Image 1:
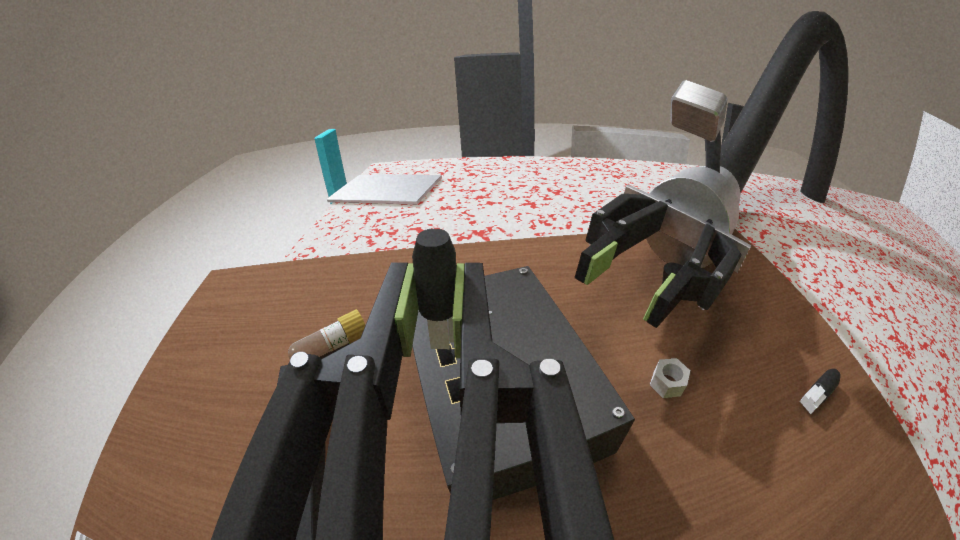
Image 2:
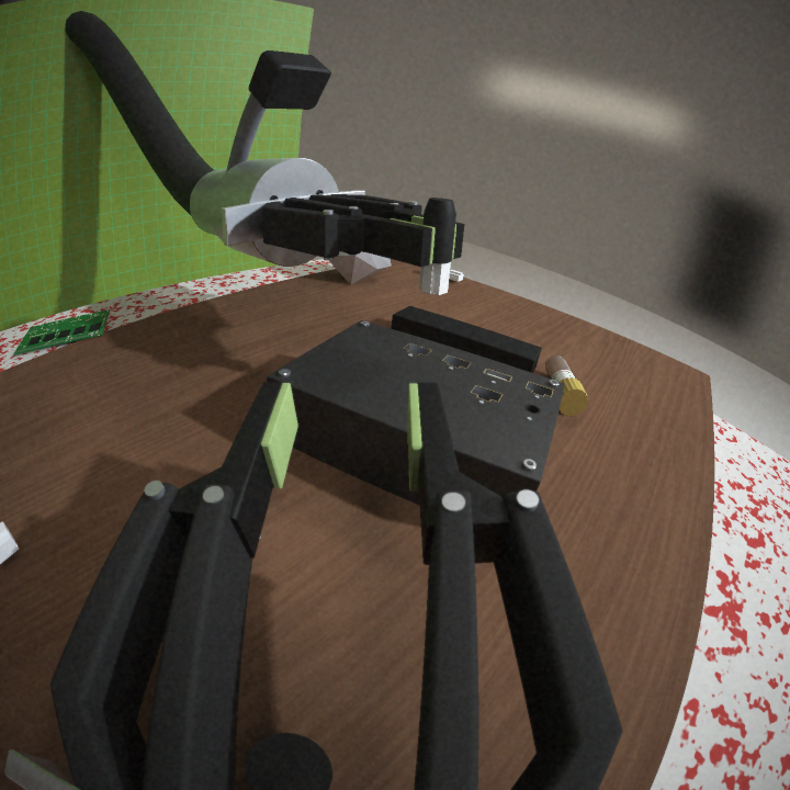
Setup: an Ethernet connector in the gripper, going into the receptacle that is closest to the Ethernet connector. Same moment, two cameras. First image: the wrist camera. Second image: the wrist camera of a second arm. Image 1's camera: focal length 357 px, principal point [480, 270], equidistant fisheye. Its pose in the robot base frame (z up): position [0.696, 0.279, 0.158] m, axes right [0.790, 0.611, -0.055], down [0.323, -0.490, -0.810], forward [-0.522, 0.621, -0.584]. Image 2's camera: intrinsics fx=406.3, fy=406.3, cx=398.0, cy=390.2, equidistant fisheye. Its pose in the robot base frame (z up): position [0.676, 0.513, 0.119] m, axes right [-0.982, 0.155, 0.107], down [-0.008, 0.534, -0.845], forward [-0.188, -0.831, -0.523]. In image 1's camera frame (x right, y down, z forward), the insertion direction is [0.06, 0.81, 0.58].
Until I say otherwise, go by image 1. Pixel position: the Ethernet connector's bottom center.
[441, 337]
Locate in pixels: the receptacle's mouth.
[456, 389]
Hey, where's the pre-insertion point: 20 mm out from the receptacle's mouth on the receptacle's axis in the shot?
[451, 360]
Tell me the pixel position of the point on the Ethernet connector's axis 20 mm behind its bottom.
[437, 296]
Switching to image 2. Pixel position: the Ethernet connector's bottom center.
[433, 290]
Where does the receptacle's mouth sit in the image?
[417, 349]
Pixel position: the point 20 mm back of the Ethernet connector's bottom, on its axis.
[437, 249]
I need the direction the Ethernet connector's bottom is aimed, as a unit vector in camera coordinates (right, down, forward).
[-0.05, 0.83, 0.56]
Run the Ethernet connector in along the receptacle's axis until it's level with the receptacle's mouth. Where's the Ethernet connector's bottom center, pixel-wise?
[424, 349]
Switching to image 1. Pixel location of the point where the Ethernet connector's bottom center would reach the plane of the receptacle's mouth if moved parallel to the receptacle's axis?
[450, 386]
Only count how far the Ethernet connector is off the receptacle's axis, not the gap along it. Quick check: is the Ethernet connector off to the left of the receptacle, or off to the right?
It's off to the left.
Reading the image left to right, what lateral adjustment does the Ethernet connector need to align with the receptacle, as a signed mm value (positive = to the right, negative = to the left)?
+2 mm
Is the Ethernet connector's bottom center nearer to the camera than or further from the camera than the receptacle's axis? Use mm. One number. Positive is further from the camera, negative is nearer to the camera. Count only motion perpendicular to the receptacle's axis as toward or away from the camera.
3
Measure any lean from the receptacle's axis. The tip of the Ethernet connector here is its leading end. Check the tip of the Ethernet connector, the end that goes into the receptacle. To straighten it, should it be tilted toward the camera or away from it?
Toward the camera
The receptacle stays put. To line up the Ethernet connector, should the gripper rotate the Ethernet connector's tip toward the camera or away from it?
Rotate the tip 2° toward the camera.
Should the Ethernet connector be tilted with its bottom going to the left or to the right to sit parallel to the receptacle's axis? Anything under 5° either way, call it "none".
none
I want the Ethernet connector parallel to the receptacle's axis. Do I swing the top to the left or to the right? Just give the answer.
left
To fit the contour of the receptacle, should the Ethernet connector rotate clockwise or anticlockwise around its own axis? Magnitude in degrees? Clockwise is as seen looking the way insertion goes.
anticlockwise, 16°
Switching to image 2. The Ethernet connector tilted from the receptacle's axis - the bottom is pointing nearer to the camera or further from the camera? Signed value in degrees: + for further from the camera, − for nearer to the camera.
2
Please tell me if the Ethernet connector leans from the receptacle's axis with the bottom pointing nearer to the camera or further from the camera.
further
